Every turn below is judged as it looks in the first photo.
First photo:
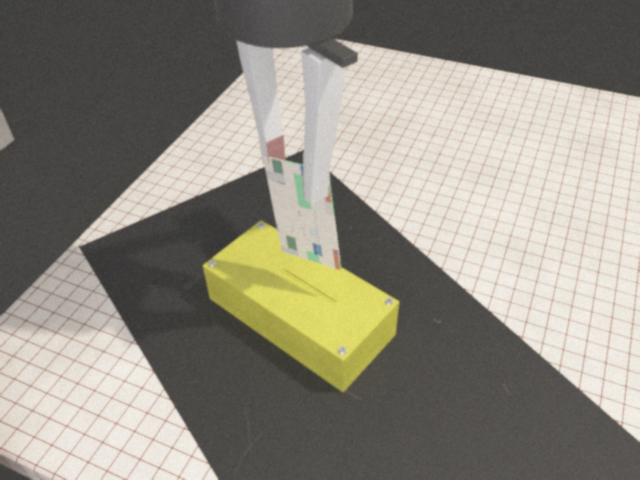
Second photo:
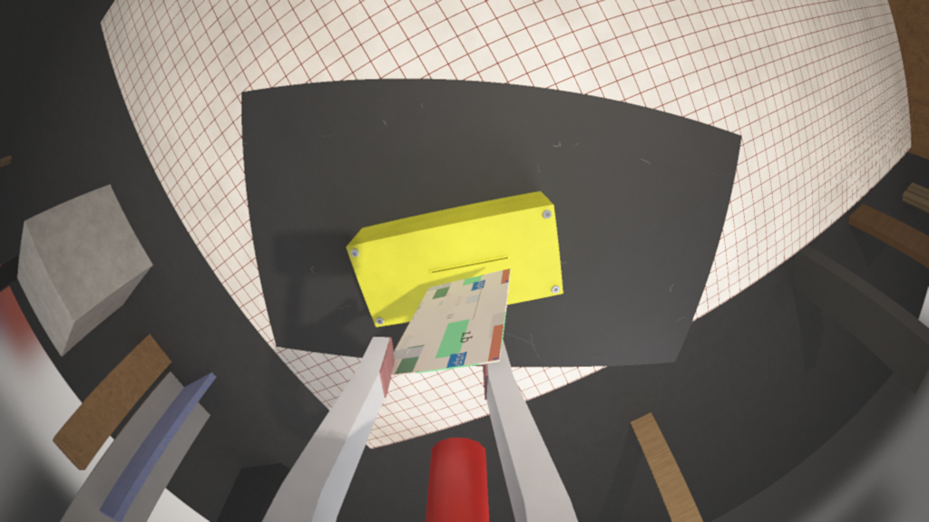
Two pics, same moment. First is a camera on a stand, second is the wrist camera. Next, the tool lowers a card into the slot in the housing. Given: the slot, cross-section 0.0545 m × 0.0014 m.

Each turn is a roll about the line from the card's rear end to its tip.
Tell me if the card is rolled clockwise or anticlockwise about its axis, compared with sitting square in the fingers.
Anticlockwise
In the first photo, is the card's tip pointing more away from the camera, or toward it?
Away
